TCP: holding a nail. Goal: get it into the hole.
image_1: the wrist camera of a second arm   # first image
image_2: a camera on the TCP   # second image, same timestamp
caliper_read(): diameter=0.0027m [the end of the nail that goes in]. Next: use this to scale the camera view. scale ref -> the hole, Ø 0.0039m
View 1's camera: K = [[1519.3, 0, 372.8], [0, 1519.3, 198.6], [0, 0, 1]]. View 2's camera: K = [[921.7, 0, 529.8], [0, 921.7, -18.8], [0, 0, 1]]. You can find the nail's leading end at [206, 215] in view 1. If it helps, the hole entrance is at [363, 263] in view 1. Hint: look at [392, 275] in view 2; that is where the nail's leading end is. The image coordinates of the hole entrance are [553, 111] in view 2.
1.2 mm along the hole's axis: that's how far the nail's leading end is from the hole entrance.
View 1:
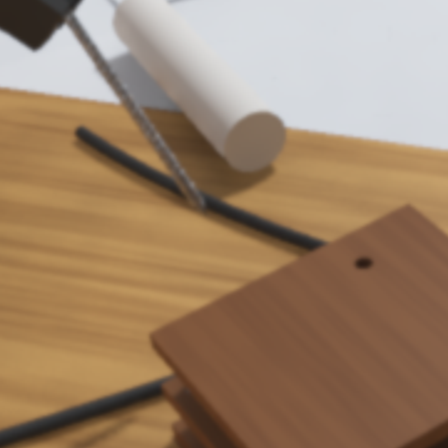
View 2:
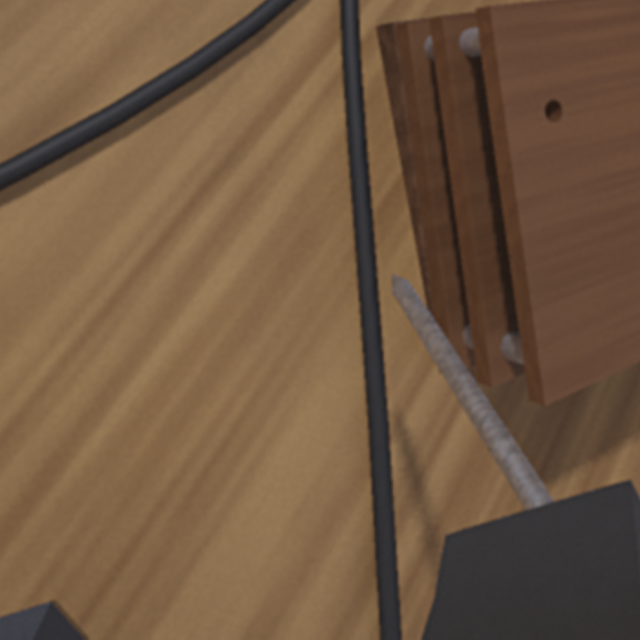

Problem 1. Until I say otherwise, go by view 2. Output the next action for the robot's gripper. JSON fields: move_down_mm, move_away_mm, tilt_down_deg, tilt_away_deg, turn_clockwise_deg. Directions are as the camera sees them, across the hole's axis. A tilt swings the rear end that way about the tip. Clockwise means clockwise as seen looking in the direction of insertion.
{"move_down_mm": -26.5, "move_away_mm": 29.3, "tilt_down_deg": -19, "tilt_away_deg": 11, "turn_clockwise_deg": 0}
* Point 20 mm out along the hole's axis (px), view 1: [354, 188]
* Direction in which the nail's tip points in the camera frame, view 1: [0.45, 0.74, 0.51]
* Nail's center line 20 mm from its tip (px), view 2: [438, 346]
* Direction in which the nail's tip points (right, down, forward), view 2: [-0.42, -0.16, 0.89]
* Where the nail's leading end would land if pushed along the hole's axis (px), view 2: [388, 274]
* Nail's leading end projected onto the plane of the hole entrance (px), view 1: [207, 219]
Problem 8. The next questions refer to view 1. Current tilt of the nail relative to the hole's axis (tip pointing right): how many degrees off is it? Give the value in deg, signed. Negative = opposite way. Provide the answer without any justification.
21
